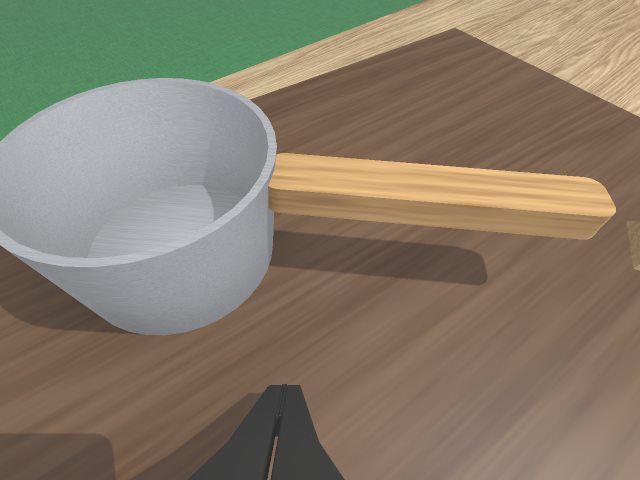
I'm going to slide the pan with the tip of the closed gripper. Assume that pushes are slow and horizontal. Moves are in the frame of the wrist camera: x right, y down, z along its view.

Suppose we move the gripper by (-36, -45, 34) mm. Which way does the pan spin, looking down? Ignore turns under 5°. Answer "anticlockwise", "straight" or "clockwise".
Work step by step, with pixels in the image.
The push goes from (284, 392) to (215, 271).
In the image, it goes mostly up.
The center of mass is at (185, 216). Projected to the push's height, it's at (192, 233).
The push's line passes through the center of mass.
Pushing up, through the center of mass, slides it with almost no turn.
Answer: straight

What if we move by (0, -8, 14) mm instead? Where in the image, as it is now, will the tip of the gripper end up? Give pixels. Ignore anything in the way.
(287, 361)

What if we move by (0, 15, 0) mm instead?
(284, 431)
